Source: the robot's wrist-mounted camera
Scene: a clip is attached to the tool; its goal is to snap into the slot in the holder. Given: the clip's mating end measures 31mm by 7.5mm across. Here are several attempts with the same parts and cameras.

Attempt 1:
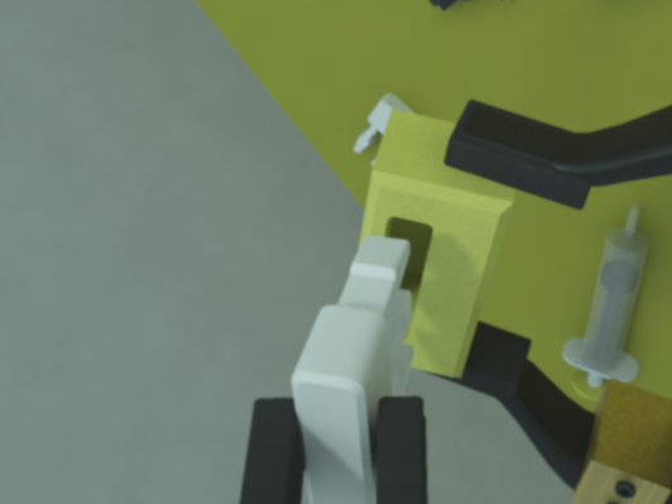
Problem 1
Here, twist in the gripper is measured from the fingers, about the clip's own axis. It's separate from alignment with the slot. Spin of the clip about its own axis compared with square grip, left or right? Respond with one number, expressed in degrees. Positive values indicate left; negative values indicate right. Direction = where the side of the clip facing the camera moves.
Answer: 1

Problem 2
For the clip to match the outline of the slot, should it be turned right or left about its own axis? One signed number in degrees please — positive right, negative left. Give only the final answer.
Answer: 11

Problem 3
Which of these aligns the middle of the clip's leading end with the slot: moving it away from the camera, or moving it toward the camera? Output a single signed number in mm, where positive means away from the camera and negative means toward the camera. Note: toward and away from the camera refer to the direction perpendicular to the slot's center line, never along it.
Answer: 8.2

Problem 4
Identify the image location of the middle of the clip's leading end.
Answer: (390, 298)

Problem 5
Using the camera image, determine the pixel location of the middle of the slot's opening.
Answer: (398, 282)

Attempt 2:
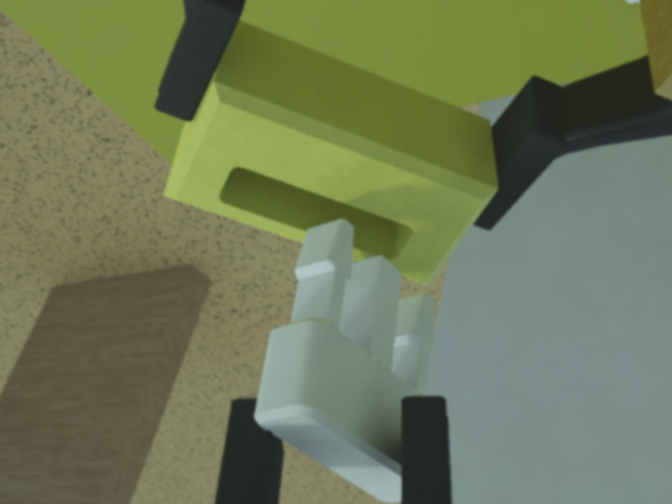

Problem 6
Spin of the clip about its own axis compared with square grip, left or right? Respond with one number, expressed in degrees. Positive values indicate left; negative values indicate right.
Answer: 31

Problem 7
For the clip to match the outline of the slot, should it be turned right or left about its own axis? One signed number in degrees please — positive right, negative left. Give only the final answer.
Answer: -32

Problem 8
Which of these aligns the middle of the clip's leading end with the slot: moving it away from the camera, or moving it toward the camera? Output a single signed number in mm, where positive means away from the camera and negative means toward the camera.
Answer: -8.5

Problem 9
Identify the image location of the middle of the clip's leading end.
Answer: (373, 266)

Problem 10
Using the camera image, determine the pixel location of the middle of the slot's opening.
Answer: (317, 215)

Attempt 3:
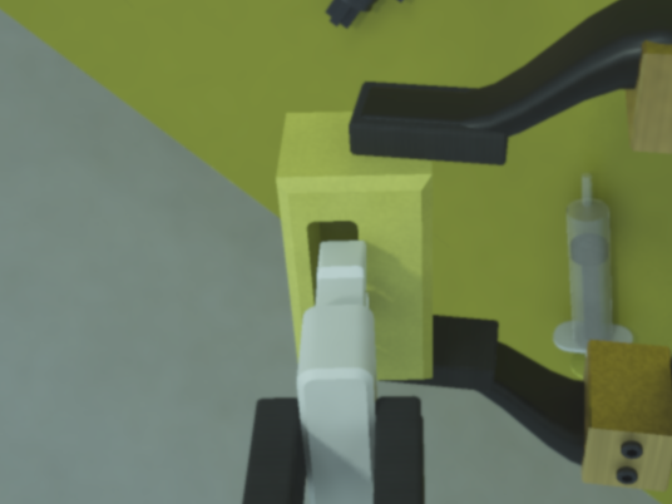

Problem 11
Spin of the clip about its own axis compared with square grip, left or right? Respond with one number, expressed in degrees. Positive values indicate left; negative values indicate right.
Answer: 0

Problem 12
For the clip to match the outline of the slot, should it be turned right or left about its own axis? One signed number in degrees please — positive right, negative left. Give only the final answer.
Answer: 0

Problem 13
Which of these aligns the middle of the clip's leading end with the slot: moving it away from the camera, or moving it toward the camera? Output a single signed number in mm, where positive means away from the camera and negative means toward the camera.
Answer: -1.8

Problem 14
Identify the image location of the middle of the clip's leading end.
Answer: (347, 304)

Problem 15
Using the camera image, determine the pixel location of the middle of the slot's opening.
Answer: (337, 291)

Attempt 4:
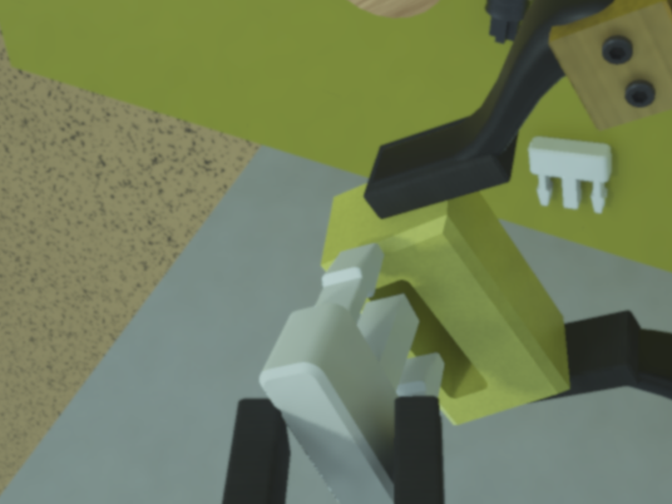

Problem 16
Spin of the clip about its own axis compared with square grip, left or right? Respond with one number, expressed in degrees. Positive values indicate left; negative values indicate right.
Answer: 25

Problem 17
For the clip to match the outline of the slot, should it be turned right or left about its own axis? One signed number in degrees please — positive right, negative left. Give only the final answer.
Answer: -4

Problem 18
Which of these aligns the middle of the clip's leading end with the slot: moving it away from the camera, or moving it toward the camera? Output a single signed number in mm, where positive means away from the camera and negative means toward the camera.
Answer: 10.2

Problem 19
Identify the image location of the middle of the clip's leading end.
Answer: (393, 310)

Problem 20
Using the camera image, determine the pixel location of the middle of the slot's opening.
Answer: (429, 342)

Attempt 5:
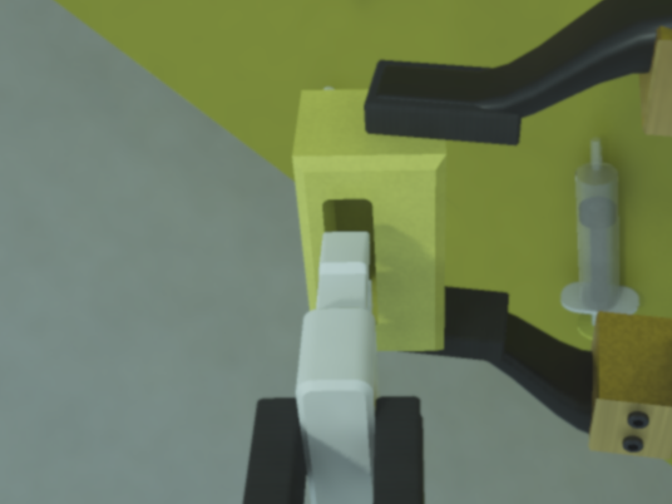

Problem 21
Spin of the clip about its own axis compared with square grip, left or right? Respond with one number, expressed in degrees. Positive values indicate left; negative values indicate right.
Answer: 0

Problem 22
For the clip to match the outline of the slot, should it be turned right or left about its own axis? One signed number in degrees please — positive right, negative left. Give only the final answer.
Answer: 0

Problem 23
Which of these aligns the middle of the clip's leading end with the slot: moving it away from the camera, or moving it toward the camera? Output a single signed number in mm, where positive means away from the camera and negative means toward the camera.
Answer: 0.0

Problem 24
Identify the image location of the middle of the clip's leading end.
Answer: (350, 291)

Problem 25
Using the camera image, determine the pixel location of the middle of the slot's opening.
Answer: (351, 266)

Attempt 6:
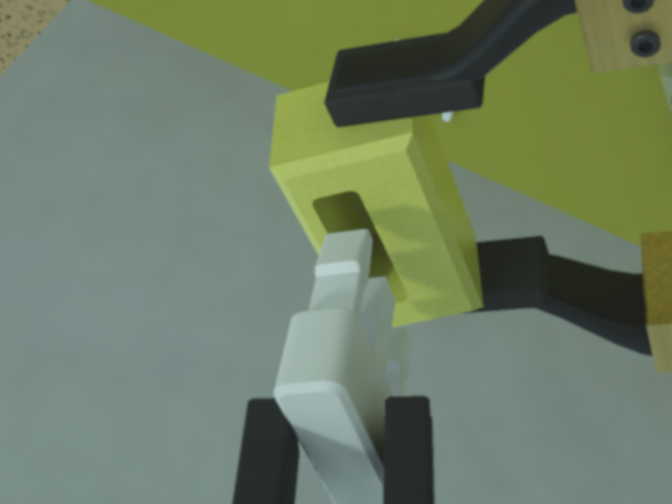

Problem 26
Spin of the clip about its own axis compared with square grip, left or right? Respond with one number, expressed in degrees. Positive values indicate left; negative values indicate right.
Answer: 14

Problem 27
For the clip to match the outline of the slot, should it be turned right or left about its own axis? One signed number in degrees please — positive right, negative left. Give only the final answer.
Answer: -2

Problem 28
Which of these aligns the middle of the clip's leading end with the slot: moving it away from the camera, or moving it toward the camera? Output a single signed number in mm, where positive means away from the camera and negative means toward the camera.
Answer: 2.4

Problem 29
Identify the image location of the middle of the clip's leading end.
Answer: (370, 288)

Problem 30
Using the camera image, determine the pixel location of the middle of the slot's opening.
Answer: (362, 253)

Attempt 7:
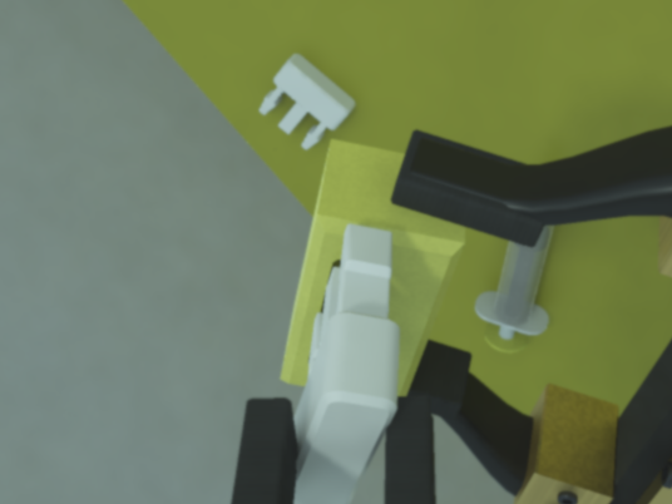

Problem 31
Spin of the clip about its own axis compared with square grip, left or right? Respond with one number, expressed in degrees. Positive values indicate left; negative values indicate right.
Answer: -16

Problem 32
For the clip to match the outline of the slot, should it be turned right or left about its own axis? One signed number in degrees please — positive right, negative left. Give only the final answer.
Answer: -3

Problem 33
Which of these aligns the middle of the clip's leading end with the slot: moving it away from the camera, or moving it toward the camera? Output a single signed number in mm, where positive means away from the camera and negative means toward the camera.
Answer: 12.9

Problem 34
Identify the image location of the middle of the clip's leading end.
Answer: (351, 279)

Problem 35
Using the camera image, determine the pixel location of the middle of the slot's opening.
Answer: (342, 319)

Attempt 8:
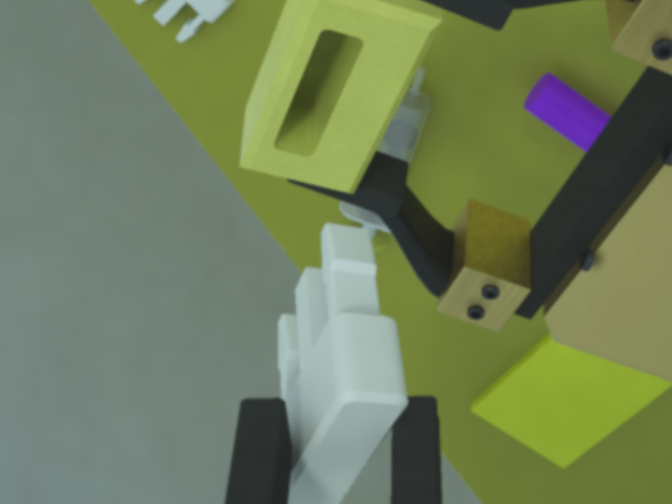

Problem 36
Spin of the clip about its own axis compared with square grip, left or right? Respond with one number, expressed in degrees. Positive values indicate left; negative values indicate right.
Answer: -22

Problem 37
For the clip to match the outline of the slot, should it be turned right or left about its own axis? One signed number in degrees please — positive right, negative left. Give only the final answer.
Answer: 1

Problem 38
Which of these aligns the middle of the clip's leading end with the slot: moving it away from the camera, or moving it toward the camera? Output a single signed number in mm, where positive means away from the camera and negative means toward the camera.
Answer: -7.8

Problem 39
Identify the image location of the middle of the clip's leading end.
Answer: (321, 278)

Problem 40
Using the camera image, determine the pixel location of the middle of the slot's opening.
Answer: (316, 96)
